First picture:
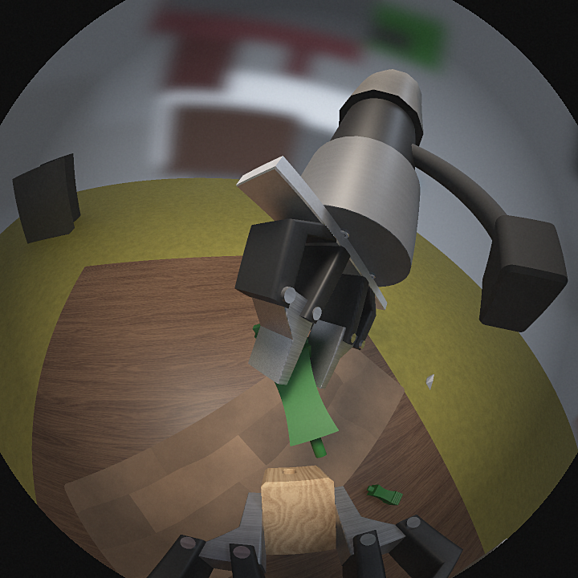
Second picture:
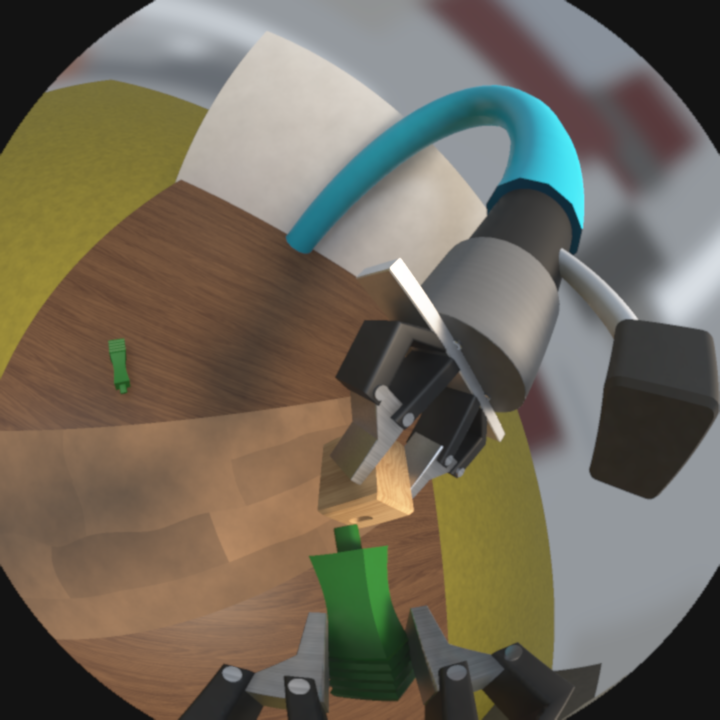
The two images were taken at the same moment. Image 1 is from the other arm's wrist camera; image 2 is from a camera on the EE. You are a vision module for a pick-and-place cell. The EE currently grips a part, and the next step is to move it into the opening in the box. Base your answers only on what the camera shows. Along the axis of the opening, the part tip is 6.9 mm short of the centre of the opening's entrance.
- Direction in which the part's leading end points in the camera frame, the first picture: [0.29, 0.78, -0.56]

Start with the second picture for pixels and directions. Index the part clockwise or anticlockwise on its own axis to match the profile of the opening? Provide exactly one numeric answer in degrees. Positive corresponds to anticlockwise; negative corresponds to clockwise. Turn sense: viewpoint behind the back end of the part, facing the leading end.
9
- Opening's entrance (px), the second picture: (360, 519)
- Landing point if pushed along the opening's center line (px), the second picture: (345, 508)
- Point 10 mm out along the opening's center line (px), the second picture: (361, 543)
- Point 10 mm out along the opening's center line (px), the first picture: (288, 449)
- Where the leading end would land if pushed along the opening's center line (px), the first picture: (322, 470)
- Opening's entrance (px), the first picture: (289, 471)

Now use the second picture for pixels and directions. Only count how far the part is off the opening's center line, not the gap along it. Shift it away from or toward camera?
Away

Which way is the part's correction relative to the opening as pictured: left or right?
Right

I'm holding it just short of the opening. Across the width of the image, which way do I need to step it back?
To the right.

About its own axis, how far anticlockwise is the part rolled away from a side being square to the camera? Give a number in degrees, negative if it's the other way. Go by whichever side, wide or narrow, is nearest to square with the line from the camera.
29
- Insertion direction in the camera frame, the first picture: [0.04, 0.80, -0.59]

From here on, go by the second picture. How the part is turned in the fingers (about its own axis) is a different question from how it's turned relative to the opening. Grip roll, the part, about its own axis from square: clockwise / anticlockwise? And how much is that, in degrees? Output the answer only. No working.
Anticlockwise, 30°

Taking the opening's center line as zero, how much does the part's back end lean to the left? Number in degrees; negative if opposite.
-9
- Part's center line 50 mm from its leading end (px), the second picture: (372, 662)
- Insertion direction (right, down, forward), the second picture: [-0.01, -0.57, 0.82]
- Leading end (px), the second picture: (345, 526)

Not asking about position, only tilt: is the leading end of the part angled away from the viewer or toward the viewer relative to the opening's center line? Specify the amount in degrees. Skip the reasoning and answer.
Toward, 11°
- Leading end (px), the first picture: (321, 455)
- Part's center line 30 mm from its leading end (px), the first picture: (298, 390)

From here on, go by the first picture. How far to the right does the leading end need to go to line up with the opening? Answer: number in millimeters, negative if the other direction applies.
-13
